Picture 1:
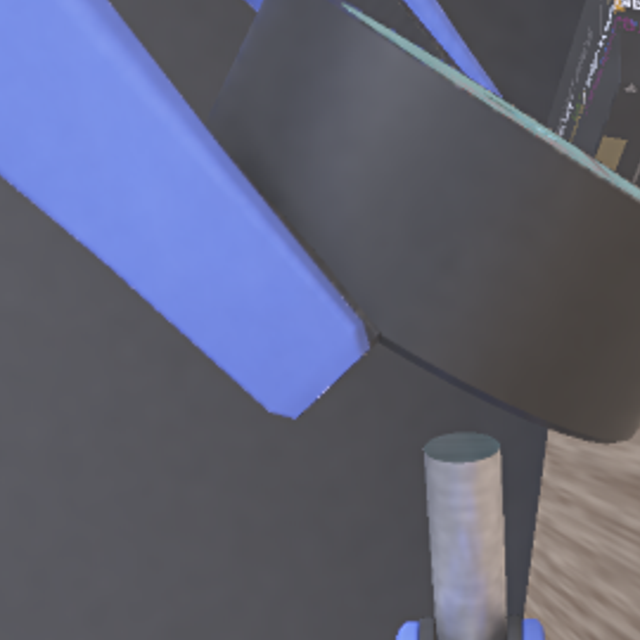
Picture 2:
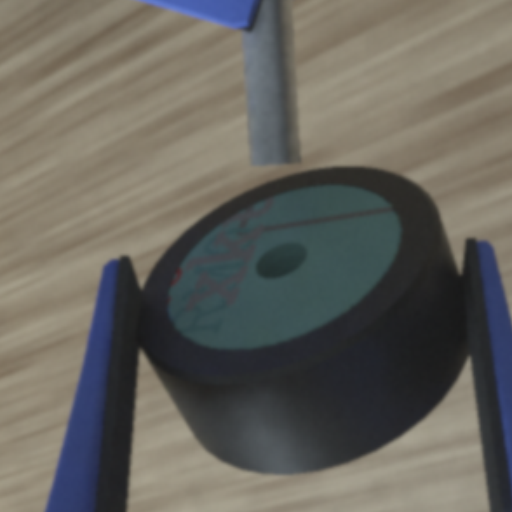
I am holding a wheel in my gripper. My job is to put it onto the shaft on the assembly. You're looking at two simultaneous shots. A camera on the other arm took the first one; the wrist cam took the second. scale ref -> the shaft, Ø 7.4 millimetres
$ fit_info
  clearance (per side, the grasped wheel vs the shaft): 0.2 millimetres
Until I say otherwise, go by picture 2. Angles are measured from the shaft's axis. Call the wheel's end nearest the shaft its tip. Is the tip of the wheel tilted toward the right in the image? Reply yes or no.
no

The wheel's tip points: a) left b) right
a

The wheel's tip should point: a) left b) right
b

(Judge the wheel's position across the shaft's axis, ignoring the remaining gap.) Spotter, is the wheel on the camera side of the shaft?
Yes

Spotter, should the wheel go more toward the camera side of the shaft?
No

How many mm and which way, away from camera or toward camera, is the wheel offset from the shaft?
3.8 mm toward the camera.

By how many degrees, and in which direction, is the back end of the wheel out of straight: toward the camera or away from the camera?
29°, away from the camera

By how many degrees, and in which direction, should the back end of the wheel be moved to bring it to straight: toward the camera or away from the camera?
29°, toward the camera

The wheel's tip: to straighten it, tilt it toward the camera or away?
Away, by 29°.
